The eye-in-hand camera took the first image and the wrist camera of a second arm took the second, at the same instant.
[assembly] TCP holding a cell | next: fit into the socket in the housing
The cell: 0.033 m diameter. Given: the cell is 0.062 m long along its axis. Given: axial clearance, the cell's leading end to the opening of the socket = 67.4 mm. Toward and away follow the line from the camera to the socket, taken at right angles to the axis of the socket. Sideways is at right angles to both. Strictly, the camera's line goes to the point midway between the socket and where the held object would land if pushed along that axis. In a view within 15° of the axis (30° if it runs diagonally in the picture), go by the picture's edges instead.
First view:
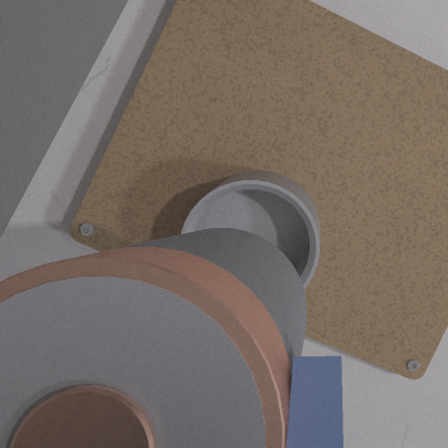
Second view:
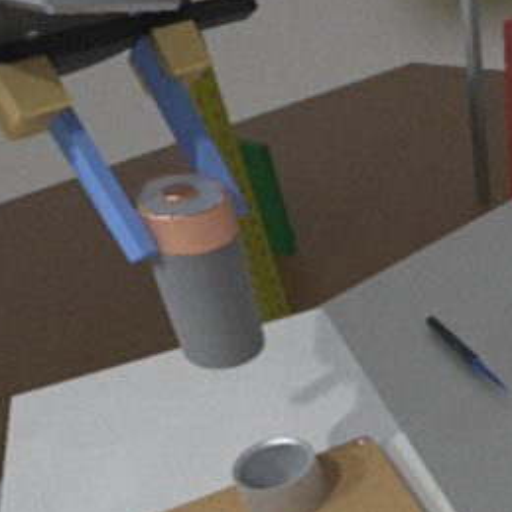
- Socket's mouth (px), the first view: (250, 248)
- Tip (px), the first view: (218, 315)
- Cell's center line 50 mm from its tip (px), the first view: (130, 408)
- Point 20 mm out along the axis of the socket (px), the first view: (241, 266)
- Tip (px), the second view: (224, 345)
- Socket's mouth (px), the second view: (273, 462)
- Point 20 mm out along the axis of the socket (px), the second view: (260, 430)
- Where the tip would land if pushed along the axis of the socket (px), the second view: (275, 467)
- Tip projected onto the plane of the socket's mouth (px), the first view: (257, 235)
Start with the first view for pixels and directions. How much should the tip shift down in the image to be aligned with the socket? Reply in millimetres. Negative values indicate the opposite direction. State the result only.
3.9
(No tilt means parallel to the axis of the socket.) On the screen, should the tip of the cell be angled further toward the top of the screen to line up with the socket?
Yes
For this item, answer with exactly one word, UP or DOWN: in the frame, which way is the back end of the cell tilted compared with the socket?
UP
